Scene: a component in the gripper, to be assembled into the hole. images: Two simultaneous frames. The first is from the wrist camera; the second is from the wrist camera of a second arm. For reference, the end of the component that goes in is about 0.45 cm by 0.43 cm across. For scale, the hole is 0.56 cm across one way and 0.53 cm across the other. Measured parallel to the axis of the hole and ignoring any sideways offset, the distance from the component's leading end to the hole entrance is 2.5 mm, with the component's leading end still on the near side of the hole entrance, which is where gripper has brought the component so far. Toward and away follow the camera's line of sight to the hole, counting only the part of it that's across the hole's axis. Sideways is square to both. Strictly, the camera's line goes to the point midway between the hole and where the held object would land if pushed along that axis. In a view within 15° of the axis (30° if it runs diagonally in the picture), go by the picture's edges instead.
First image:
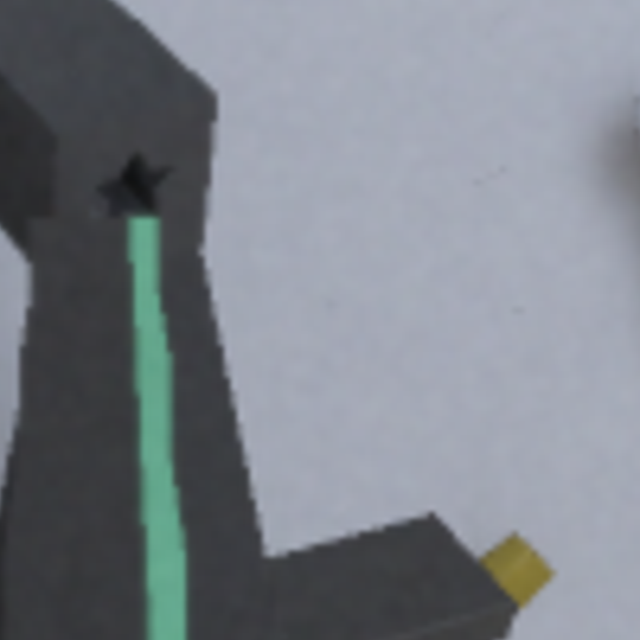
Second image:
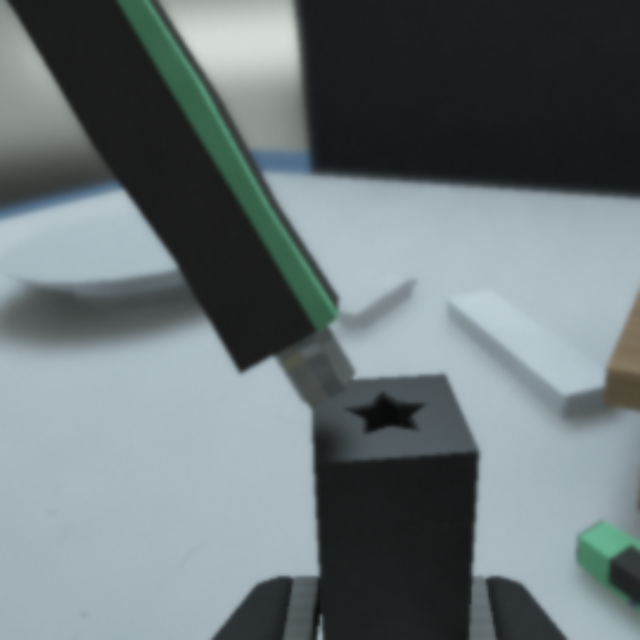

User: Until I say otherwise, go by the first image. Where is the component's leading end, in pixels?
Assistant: (92, 242)

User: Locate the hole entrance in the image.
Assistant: (133, 193)

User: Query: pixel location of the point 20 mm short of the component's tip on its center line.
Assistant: (92, 412)

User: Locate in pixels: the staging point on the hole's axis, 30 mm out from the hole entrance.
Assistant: (426, 502)

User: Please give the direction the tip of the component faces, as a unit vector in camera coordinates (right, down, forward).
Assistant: [0.00, -0.37, 0.93]

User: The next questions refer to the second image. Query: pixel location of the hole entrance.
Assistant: (387, 413)

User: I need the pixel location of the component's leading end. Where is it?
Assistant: (329, 392)

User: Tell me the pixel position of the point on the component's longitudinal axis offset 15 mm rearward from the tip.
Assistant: (215, 205)

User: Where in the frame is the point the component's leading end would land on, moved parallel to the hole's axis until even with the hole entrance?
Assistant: (331, 422)

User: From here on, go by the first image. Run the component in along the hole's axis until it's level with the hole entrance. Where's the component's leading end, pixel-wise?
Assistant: (73, 220)

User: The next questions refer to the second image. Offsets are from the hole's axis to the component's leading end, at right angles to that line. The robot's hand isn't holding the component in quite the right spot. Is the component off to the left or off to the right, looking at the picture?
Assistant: It's off to the left.

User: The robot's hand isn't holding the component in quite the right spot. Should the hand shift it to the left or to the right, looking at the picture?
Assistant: It should shift it to the right.

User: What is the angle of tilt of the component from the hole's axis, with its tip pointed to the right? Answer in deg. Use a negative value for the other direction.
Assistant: 29

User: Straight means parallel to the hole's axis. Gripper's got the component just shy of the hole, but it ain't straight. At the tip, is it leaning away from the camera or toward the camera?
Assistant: Toward

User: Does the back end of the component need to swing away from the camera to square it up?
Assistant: No

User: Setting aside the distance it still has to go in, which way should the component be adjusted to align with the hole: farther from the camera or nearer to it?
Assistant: Farther
